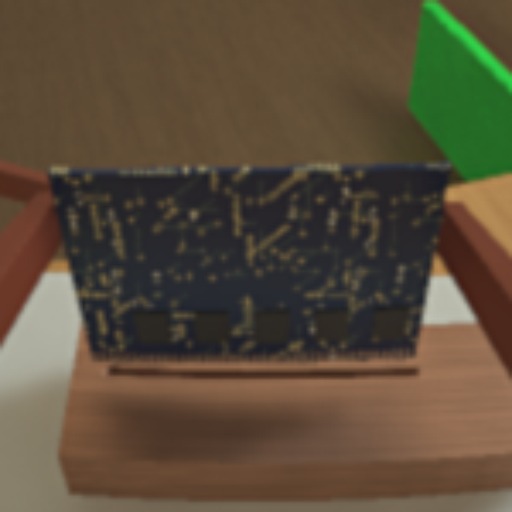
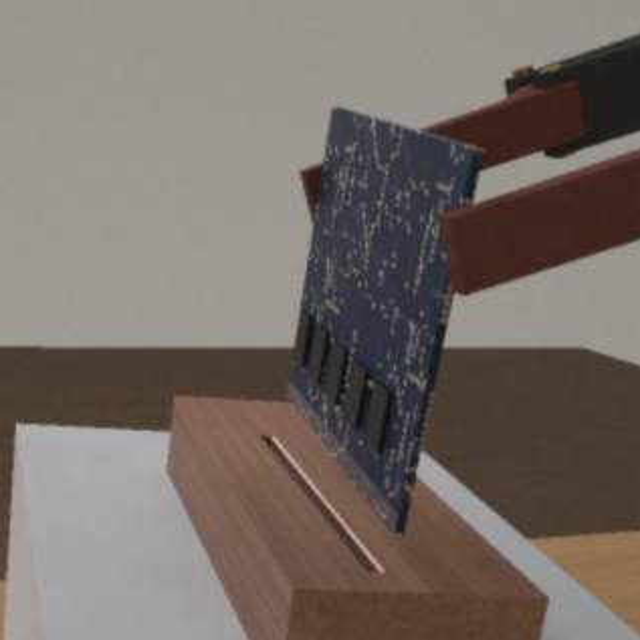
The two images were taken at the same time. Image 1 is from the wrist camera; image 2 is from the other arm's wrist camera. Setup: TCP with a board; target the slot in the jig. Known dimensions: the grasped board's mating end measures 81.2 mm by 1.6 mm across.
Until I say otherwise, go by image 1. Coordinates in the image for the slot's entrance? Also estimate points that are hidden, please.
(263, 374)

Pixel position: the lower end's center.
(253, 361)

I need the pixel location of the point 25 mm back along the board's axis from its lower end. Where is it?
(251, 295)

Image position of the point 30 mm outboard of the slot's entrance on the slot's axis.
(268, 298)

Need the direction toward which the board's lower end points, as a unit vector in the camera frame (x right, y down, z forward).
[0.03, 0.83, 0.56]

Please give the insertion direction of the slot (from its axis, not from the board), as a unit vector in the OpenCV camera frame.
[-0.02, 0.83, 0.56]

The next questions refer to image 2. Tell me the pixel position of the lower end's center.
(335, 456)

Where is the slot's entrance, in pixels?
(312, 492)

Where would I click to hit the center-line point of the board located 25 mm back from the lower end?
(358, 331)

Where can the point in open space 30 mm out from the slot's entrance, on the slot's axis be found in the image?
(334, 345)

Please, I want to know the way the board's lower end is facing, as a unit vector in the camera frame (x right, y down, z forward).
[-0.10, 0.91, 0.39]

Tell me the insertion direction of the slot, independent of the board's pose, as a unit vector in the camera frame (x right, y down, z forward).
[-0.09, 0.93, 0.35]

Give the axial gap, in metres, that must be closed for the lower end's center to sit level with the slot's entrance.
0.009 m

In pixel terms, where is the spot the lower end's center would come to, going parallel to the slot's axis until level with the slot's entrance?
(329, 498)

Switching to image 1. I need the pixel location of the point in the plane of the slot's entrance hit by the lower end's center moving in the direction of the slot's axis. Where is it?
(252, 382)

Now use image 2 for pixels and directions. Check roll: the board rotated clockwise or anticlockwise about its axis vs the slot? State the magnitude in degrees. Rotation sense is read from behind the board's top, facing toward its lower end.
1° clockwise

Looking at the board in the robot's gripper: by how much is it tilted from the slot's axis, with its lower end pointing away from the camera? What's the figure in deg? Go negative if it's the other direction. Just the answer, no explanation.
2

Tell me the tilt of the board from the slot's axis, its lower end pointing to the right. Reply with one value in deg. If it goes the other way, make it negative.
-1
